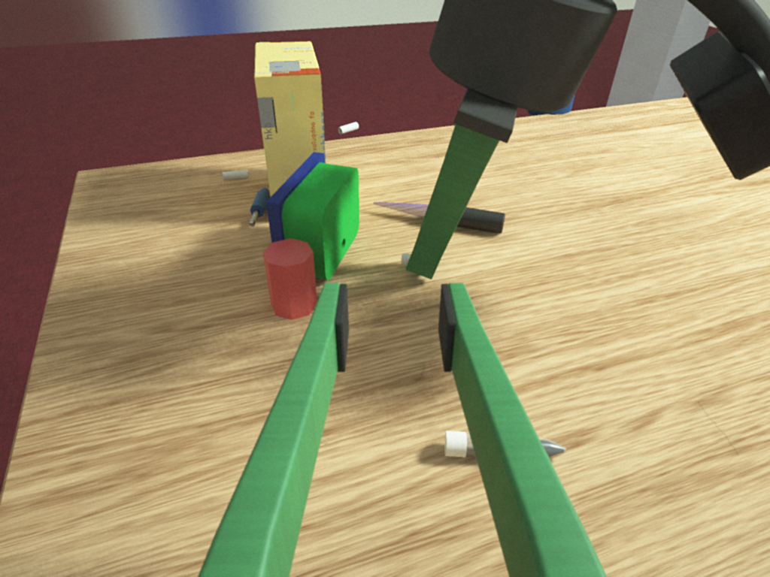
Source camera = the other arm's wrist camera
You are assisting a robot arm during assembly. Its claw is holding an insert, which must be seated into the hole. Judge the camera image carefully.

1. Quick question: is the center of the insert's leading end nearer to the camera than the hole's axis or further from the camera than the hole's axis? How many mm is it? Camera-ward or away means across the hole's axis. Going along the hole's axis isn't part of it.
1.8 mm further

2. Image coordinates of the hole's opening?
x=343, y=243

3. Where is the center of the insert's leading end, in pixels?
x=402, y=258

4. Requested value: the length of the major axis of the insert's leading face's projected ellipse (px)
11

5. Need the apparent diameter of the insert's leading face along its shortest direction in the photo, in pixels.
2

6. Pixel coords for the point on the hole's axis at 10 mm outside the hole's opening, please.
x=358, y=246

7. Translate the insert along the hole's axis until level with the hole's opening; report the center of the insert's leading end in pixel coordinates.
x=343, y=247
